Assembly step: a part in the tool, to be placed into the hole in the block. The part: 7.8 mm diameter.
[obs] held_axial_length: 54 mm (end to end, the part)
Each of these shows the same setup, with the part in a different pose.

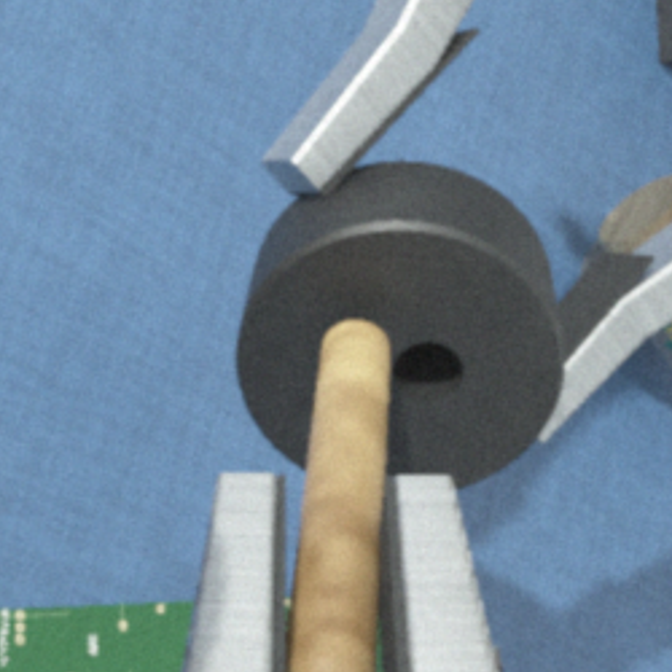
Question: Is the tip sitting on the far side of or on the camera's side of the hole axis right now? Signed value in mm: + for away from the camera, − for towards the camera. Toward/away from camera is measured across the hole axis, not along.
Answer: -5.3

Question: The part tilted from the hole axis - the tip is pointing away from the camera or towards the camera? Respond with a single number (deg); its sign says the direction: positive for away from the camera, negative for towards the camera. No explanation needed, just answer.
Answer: 0

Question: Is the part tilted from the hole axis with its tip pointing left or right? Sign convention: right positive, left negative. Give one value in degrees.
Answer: 0
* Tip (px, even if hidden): x=356, y=345
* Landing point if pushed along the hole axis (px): x=357, y=331
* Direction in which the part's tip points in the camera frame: [0.07, -0.53, 0.84]

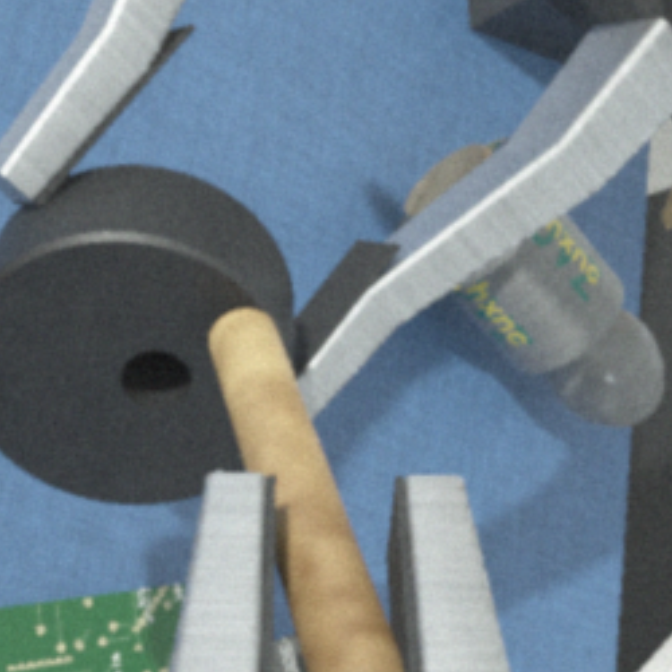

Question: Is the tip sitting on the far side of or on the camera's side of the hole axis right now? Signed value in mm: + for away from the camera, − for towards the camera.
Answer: -8.5

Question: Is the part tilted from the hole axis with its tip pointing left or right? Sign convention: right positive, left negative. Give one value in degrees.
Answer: -13
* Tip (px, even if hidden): x=241, y=333
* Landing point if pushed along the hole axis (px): x=241, y=329
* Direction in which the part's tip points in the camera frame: [-0.24, -0.57, 0.79]

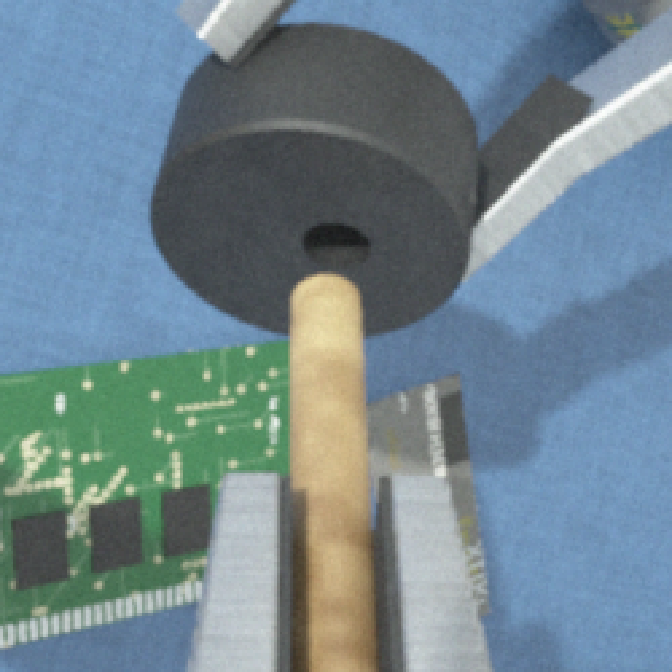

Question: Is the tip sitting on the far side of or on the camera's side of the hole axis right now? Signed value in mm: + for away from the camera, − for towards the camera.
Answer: -5.0

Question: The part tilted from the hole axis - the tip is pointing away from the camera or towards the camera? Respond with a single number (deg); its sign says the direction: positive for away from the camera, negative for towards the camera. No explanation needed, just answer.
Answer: 11

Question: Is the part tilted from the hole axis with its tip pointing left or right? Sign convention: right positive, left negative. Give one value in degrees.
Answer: -7
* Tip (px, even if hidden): x=325, y=296
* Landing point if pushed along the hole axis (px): x=338, y=218
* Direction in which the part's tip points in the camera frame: [-0.02, -0.68, 0.73]

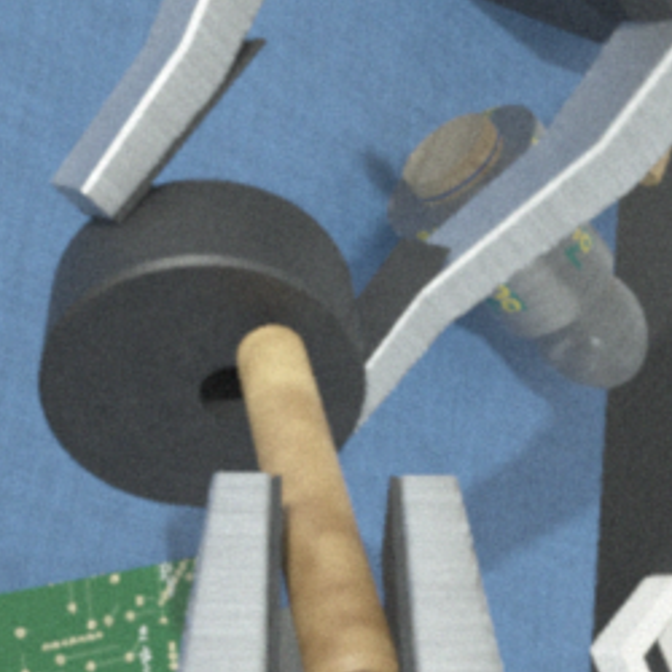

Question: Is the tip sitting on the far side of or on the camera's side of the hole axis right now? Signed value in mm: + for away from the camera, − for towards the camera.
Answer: -8.0

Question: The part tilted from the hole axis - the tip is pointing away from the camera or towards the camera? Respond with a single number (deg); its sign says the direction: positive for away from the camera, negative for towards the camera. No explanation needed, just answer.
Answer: 7

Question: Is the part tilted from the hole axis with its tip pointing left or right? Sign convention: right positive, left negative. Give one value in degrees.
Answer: -5
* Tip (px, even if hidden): x=270, y=352
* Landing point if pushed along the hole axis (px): x=269, y=339
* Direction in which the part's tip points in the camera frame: [-0.17, -0.51, 0.84]

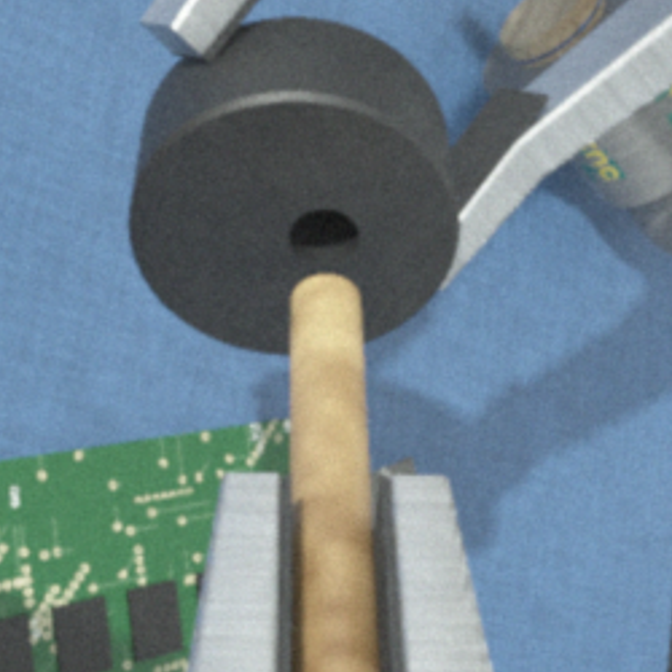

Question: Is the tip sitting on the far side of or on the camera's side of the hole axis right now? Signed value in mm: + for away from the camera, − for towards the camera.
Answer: 0.0

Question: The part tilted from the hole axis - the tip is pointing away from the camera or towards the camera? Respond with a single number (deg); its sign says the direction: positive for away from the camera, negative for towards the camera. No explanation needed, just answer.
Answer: 0

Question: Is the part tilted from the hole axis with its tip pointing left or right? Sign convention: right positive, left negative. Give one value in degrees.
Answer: 0
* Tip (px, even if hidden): x=325, y=296
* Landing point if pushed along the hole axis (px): x=324, y=237
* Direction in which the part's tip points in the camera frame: [-0.02, -0.68, 0.73]

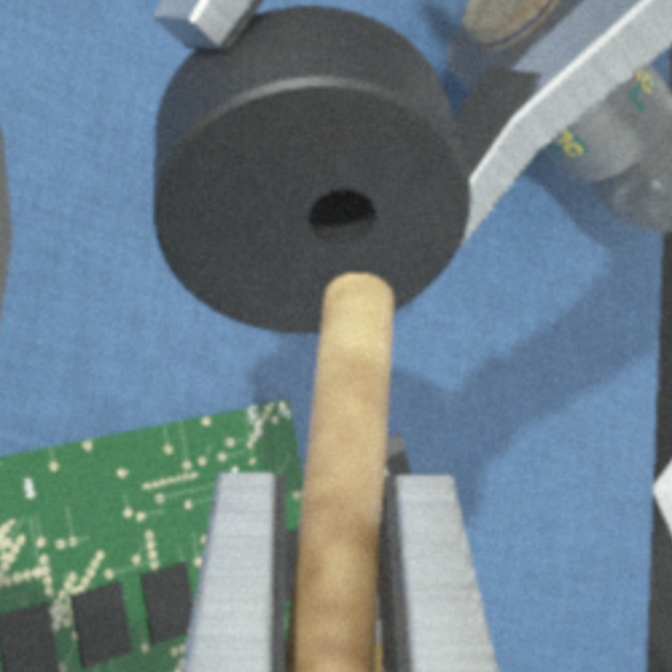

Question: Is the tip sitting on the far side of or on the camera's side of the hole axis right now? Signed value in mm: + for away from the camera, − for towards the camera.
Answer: -2.3

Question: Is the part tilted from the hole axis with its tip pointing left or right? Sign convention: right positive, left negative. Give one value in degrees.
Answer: 9
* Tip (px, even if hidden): x=359, y=295
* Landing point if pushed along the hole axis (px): x=344, y=201
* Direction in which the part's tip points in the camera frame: [0.07, -0.69, 0.72]

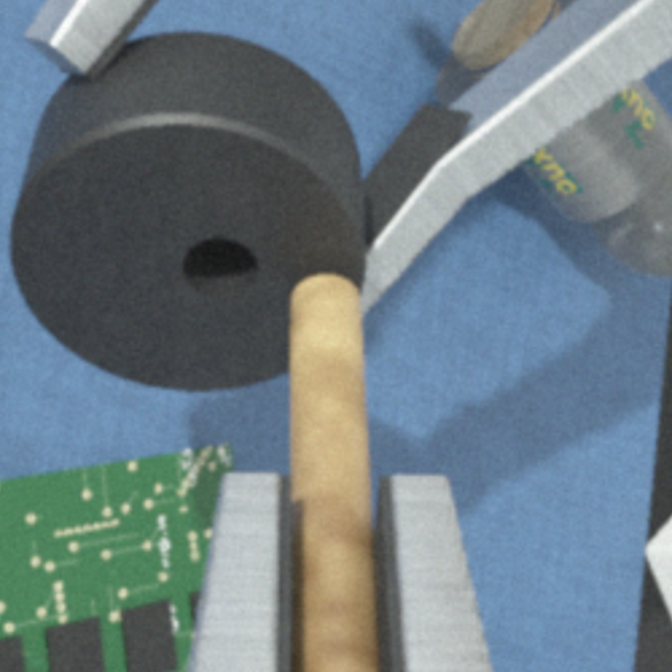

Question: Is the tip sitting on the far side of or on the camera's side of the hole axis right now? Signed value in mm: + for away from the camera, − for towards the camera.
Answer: 3.3

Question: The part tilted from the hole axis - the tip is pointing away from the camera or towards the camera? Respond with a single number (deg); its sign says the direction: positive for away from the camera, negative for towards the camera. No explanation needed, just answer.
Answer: 0

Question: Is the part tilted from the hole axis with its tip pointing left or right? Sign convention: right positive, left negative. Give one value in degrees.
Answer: 0
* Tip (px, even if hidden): x=325, y=296
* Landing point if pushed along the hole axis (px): x=325, y=293
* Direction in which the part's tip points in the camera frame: [-0.02, -0.68, 0.73]

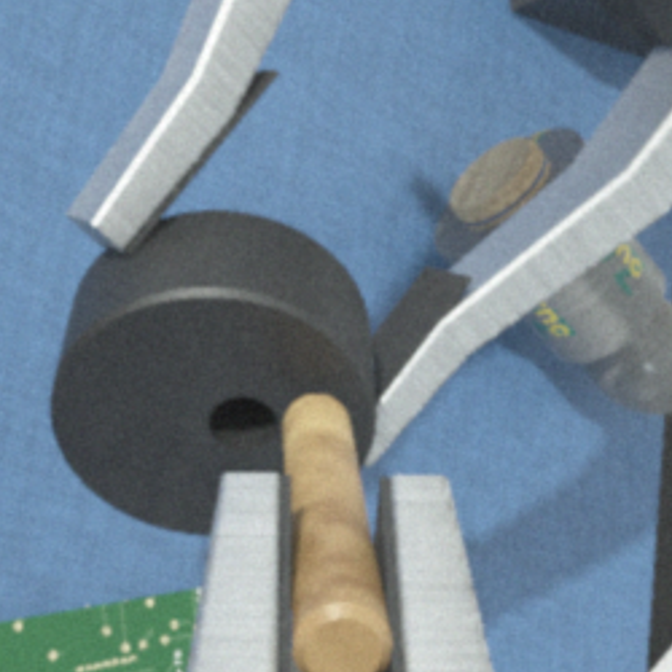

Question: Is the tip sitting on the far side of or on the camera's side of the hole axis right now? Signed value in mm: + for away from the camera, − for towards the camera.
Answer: -2.8

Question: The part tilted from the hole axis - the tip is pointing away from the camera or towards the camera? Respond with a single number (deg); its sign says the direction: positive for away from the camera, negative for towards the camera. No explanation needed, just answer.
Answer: 21

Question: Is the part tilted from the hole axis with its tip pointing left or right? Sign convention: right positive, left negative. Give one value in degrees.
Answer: -1
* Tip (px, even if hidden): x=316, y=423
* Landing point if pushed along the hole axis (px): x=315, y=407
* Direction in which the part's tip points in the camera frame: [-0.05, -0.28, 0.96]
